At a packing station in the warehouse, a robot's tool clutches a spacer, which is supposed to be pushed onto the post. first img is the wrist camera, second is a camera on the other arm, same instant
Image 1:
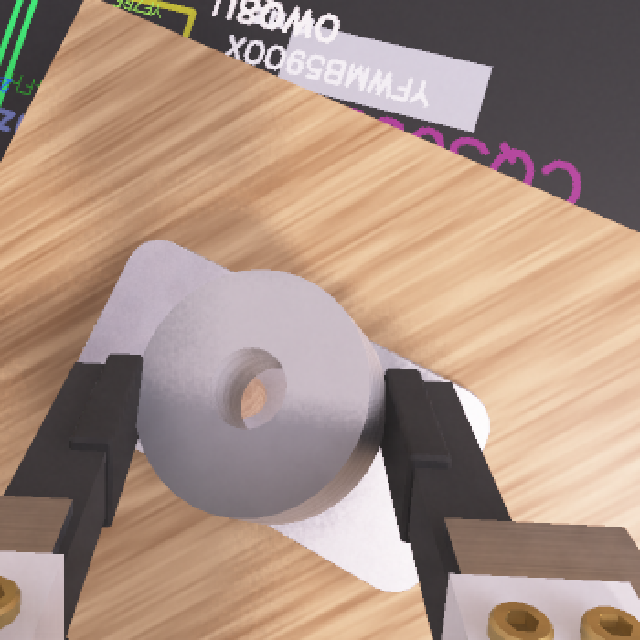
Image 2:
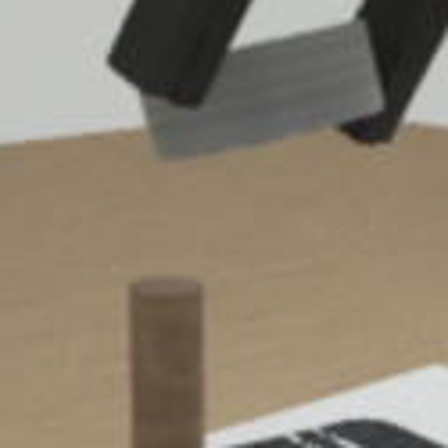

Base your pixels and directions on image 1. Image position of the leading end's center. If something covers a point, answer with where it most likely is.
[275, 404]
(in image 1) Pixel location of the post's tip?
[156, 411]
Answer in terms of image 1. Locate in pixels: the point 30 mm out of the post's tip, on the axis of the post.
[85, 424]
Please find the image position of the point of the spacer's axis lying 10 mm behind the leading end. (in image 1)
[255, 391]
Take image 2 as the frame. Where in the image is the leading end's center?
[268, 133]
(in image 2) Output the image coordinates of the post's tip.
[166, 285]
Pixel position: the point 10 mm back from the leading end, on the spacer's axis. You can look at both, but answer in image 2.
[253, 65]
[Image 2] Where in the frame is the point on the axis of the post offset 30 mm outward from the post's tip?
[165, 59]
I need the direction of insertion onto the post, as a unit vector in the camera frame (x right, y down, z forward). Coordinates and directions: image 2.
[0.00, 0.97, 0.23]
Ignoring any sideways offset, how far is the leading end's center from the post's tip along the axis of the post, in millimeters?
17.5 mm
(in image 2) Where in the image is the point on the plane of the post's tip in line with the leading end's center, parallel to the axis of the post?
[268, 251]
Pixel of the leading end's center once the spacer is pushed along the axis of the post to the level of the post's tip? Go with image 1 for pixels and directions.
[297, 399]
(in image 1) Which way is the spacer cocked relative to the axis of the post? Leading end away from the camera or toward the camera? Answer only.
Toward
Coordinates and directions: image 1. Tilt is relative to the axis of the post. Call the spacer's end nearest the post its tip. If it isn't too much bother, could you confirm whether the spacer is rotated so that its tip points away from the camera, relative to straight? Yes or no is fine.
No
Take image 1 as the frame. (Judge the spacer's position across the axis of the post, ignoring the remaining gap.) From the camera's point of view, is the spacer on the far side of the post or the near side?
The near side
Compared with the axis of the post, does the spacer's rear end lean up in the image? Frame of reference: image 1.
Yes
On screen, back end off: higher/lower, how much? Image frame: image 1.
Higher, 13.7°
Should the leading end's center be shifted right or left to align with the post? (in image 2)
Left
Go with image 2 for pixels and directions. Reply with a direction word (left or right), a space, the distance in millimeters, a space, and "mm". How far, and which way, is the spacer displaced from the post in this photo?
right 14.2 mm
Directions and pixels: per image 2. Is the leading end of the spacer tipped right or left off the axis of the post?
Right
